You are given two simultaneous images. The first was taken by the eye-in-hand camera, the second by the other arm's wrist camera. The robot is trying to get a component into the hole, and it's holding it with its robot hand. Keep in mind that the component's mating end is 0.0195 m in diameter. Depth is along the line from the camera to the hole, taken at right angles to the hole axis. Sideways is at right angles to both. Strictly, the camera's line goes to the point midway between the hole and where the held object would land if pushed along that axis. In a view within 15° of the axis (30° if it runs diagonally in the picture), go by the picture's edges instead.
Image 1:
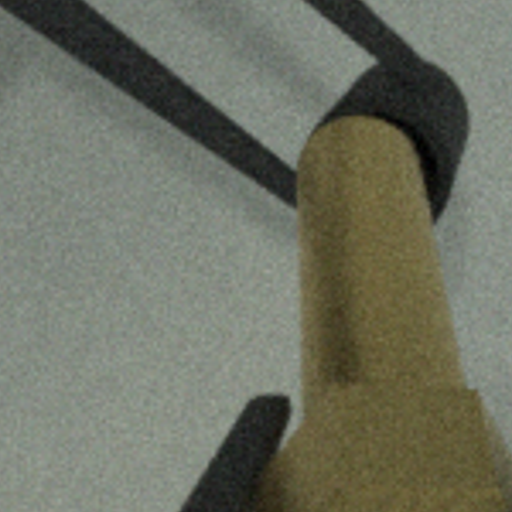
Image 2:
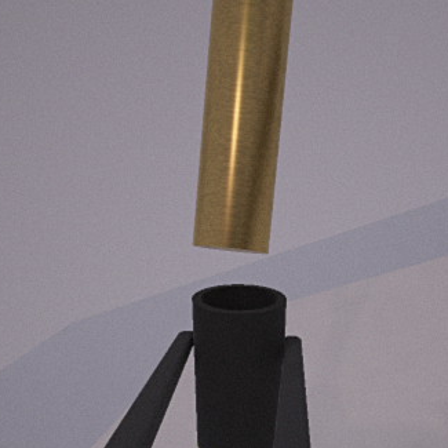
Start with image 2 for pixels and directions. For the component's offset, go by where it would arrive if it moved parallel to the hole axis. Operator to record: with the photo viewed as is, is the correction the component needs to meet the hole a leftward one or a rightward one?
Rightward

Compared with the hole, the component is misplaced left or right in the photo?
Left

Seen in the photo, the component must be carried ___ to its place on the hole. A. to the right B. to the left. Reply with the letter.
A

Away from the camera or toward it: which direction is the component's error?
Toward the camera.

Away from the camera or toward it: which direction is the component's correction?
Away from the camera.

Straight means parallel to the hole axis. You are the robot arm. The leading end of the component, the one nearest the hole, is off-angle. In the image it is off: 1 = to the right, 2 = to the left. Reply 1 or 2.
2

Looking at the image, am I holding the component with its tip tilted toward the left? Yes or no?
Yes

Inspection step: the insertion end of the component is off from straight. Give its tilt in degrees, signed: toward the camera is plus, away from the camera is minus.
15°

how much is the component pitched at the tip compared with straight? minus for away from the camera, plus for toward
+15°

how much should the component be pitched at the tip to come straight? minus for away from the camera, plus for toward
-15°
